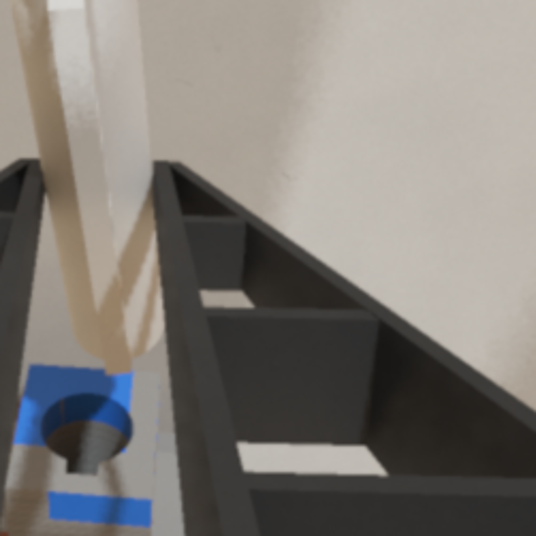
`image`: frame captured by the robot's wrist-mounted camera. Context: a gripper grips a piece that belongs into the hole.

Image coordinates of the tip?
(118,321)
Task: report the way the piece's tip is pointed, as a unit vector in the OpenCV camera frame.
[0.11, 0.67, 0.74]
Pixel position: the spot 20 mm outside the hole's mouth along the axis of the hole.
(86,339)
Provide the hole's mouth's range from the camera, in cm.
20.1 cm
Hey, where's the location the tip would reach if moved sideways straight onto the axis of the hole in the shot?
(86,304)
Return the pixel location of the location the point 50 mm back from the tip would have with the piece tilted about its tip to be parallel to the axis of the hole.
(124,28)
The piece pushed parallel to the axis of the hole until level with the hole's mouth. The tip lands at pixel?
(115,445)
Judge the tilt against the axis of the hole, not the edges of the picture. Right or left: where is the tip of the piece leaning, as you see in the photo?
right
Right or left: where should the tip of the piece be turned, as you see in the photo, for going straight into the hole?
left
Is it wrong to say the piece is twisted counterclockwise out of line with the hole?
No
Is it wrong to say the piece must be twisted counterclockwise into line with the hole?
Yes
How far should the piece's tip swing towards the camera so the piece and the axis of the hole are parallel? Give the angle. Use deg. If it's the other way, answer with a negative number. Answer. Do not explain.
13
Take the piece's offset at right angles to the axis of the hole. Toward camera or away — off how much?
3.8 mm toward the camera.
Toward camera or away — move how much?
3.8 mm away from the camera.
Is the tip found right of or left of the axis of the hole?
Right
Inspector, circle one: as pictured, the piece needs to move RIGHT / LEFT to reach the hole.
Left
